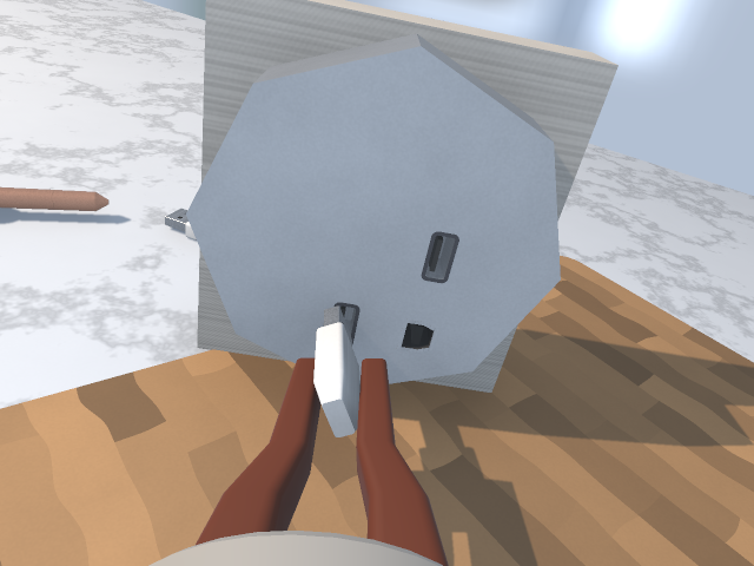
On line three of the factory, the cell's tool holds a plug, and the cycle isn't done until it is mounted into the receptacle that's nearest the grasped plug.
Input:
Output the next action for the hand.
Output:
Tilt the plug's back end 4° left and 4° farther from the camera, pivoting on its tip. Roll it 27° clockwise, as seen from its back end. Move the plug 1.6 mm right. Then push it straight in.
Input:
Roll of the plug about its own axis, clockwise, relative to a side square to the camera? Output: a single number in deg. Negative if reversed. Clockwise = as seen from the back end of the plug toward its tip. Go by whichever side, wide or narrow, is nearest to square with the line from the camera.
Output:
-18
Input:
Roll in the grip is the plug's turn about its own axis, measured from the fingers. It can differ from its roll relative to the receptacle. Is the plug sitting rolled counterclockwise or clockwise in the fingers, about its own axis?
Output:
counterclockwise
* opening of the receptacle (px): (343, 325)
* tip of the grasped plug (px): (338, 324)
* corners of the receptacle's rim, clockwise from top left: (338, 305), (356, 308), (349, 344), (331, 341)
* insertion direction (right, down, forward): [0.02, -0.51, 0.86]
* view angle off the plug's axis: 31°
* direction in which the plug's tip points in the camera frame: [-0.06, -0.45, 0.89]
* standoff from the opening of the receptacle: 0.6 mm
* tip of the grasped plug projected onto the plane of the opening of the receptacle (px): (338, 323)
